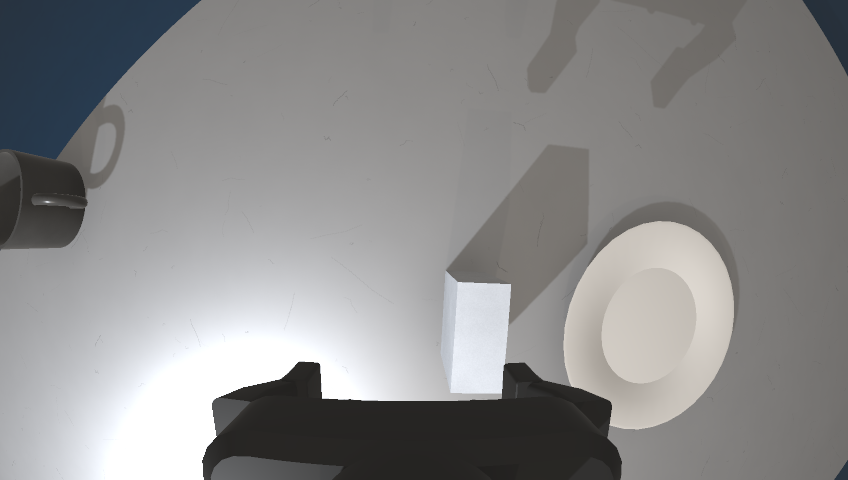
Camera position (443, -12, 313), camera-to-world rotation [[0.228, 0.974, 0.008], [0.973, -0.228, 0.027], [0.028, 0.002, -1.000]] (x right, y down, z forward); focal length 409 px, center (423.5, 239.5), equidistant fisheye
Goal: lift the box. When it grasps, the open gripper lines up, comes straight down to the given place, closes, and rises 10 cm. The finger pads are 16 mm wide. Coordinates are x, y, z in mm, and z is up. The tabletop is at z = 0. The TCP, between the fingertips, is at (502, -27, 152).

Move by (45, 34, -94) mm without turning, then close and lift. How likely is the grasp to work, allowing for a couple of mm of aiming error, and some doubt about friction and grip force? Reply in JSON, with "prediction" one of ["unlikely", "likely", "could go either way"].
{"prediction": "could go either way"}
